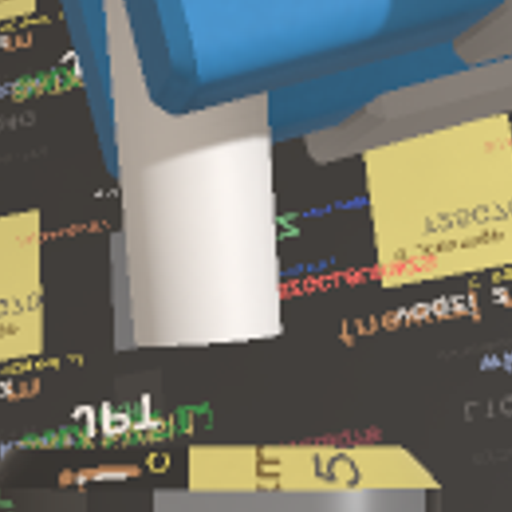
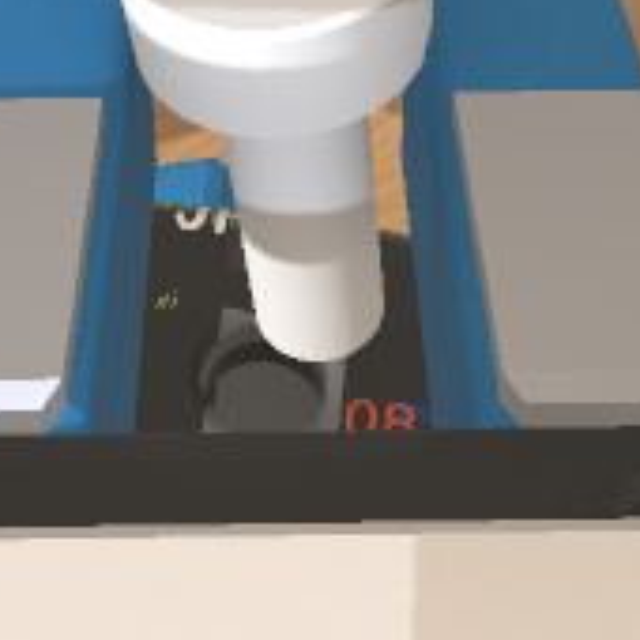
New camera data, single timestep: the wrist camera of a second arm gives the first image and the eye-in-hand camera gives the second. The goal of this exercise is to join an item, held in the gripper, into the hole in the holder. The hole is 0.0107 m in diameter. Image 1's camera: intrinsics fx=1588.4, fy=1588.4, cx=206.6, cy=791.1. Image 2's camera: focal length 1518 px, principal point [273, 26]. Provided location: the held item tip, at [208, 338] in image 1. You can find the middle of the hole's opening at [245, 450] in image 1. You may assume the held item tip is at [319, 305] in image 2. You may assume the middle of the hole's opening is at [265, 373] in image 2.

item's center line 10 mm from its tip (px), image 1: [196, 188]
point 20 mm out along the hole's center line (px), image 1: [246, 146]
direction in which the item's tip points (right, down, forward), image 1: [0.08, 0.94, 0.34]
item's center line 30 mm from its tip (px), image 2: [285, 48]
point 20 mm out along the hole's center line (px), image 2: [273, 248]
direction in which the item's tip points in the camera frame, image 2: [0.10, 0.71, 0.70]
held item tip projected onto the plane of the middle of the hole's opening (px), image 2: [314, 351]
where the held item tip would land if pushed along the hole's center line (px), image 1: [208, 451]

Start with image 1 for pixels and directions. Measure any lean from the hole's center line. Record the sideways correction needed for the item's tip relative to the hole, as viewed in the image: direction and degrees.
Left, 4°

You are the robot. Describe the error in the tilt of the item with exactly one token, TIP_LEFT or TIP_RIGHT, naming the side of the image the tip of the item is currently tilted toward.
TIP_RIGHT

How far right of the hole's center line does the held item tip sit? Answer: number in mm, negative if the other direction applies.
-2.6

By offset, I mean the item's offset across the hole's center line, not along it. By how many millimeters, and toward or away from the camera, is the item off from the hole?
3.8 mm away from the camera.

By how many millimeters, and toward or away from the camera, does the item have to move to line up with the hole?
3.8 mm toward the camera.

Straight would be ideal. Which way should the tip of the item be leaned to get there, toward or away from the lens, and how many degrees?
Toward the lens, 8°

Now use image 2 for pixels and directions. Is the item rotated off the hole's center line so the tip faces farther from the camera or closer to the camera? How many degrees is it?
closer, 5°
